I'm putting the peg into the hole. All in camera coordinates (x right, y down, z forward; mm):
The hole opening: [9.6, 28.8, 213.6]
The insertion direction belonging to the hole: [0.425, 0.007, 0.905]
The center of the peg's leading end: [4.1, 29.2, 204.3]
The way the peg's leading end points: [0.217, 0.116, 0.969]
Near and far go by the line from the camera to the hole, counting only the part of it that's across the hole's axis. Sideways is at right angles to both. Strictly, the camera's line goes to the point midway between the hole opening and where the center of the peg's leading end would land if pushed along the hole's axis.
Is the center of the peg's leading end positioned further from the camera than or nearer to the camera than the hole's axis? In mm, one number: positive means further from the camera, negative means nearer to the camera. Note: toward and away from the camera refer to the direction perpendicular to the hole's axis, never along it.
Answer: 1.1
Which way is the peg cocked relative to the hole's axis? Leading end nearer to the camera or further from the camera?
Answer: Further
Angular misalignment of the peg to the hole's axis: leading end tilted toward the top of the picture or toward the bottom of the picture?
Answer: Down
